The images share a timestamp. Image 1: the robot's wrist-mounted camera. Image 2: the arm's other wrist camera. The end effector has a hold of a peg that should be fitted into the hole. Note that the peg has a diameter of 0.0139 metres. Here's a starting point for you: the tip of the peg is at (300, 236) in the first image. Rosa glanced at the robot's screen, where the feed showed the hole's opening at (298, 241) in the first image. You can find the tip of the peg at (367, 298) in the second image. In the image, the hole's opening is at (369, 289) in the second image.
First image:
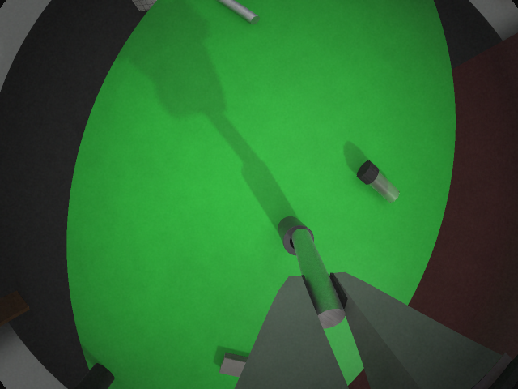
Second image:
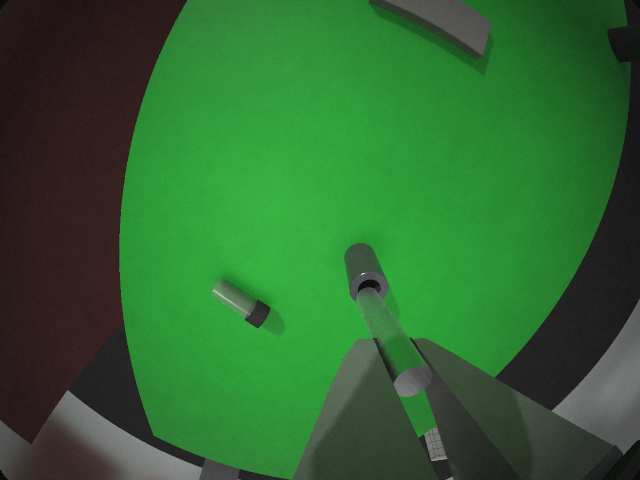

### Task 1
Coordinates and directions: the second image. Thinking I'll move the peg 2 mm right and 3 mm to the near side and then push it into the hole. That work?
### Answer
No. Swing the peg's rear end 6 degrees left and 12 degrees to the far side, pivoting on its tip. Then make that move, and slide it straight in.
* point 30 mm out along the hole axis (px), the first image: (308, 254)
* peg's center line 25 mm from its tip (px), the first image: (307, 255)
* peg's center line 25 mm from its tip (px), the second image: (377, 316)
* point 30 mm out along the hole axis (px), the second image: (378, 321)
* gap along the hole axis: 3 mm
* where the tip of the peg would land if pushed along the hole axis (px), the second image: (366, 295)
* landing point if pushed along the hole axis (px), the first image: (300, 235)
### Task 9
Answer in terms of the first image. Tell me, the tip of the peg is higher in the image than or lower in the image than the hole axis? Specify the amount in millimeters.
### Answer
higher, 4 mm
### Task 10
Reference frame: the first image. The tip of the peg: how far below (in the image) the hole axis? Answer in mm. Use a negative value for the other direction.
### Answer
-4
